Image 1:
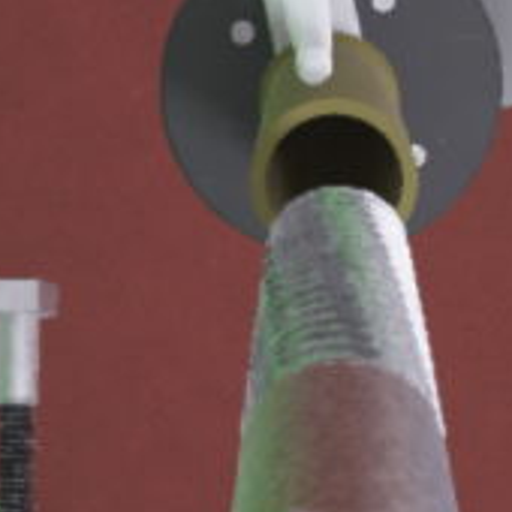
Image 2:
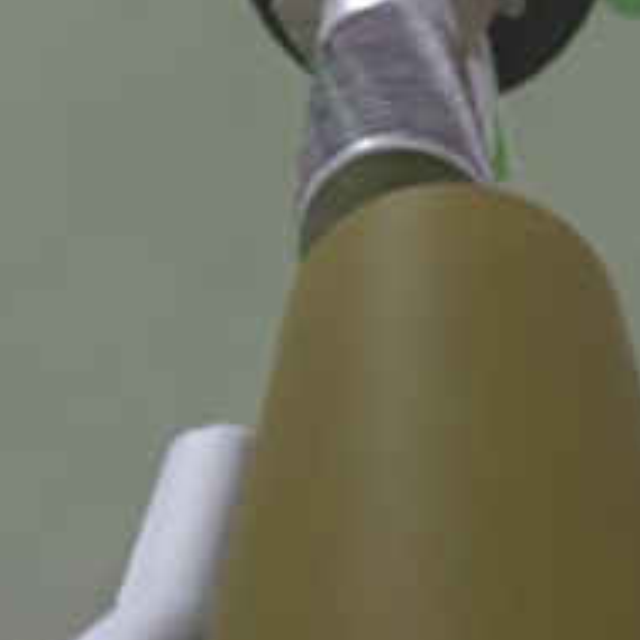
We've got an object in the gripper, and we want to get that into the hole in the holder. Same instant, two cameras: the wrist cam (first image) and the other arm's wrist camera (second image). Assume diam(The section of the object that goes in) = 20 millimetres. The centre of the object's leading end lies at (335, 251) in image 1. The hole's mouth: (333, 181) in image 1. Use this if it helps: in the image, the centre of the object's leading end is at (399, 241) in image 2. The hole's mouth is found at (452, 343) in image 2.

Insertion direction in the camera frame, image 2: [-0.07, 0.26, -0.96]
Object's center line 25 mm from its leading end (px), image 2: (394, 151)
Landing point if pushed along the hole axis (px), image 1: (333, 211)
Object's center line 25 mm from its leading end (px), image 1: (338, 322)
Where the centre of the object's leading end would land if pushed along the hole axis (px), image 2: (391, 355)
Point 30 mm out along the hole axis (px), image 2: (449, 194)
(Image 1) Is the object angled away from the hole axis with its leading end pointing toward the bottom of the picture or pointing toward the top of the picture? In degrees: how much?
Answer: 2.9° up
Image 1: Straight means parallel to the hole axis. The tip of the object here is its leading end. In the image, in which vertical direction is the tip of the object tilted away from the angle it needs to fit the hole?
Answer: Up
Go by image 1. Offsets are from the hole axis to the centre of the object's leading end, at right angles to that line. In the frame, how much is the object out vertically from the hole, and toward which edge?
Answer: 4.7 mm, toward the bottom edge
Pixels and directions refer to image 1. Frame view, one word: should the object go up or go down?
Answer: up
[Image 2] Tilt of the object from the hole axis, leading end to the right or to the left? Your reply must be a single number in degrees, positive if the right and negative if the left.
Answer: 2.8
